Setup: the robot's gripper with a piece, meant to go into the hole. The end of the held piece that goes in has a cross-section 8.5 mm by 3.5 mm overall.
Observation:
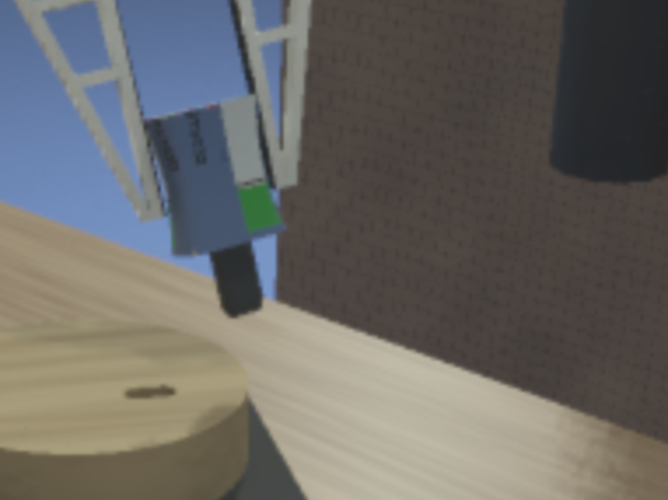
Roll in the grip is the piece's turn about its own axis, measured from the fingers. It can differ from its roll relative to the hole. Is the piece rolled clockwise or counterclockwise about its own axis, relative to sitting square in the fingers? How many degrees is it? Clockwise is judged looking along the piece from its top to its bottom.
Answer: Hard to tell from this view: probably between 11 degrees clockwise and 25 degrees counterclockwise. I'd look again from closer, or from another side.
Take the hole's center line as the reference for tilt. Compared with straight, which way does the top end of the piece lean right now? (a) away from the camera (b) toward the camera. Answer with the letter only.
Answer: a
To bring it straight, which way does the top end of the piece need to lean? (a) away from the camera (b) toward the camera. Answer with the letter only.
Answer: b
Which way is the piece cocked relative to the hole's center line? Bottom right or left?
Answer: Right
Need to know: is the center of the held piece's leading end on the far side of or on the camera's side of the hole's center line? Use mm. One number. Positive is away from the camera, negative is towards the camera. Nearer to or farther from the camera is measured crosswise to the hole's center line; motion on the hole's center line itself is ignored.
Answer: +12.8
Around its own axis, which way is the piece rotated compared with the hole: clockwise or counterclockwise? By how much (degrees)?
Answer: Unclear from this view: probably between 1 degree counterclockwise and 38 degrees counterclockwise. I'd look again from closer, or from another side.
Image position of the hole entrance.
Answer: [150, 392]
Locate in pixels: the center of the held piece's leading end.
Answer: [245, 313]
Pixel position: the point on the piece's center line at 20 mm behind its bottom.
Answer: [221, 206]
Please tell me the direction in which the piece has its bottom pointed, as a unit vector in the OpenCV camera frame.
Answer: [0.22, 0.92, 0.33]
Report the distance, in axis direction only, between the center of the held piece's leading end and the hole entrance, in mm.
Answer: 10.3
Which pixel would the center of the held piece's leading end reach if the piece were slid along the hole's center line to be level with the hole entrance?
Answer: [244, 364]
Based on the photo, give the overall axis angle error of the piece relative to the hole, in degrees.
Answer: 18
